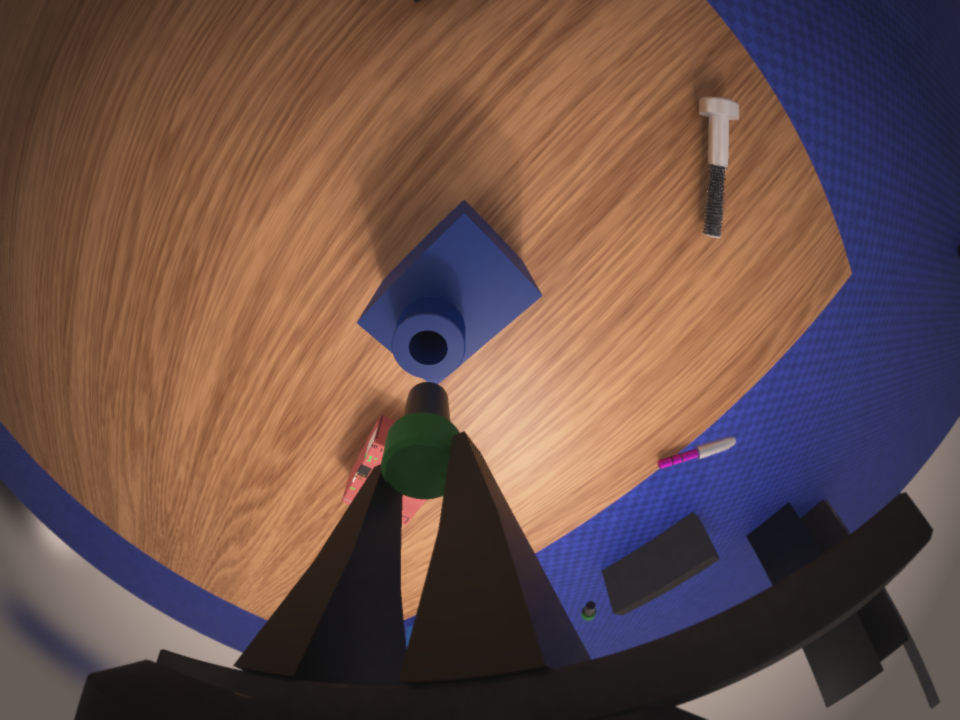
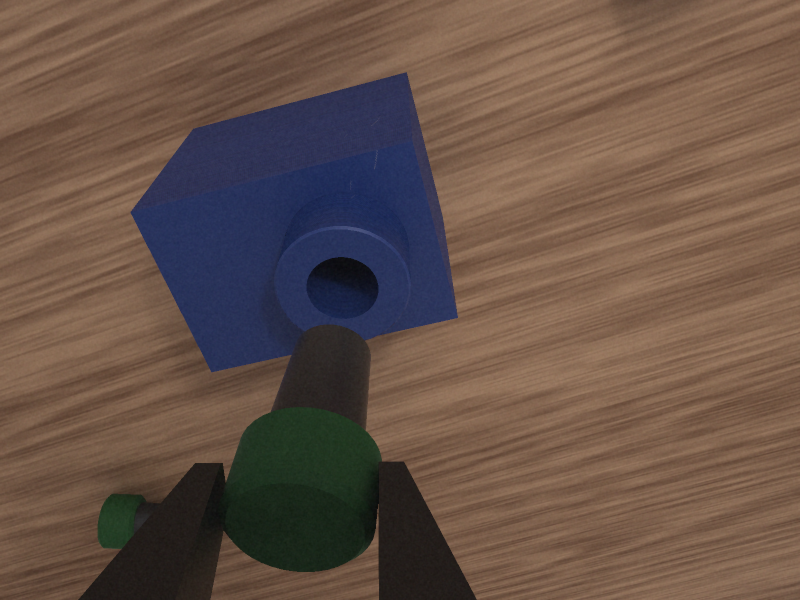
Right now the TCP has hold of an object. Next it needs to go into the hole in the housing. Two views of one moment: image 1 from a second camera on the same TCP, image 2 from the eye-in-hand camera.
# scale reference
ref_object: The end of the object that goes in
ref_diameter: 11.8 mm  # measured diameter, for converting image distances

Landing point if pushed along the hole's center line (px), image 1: (433, 356)
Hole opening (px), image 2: (342, 288)
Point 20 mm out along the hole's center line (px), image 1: (422, 384)
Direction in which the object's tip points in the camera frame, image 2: [0.05, -0.57, 0.82]
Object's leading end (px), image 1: (427, 399)

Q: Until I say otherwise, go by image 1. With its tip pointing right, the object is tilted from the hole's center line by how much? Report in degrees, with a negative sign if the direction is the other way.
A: -1.0
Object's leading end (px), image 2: (332, 355)
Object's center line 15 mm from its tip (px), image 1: (425, 434)
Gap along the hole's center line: 23.0 mm

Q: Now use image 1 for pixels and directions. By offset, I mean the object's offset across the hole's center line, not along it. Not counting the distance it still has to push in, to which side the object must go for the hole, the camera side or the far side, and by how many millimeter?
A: To the camera side, 2.6 mm.

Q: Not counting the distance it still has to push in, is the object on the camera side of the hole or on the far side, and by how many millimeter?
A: On the far side, 2.6 mm.
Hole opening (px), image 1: (428, 348)
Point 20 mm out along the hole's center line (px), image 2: (334, 361)

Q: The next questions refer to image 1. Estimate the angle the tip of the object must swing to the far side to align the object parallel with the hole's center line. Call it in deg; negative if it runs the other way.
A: -4.9

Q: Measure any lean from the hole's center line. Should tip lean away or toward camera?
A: toward
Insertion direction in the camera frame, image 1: [-0.04, -0.49, 0.87]
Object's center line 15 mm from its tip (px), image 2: (315, 435)
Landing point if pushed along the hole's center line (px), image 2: (342, 271)
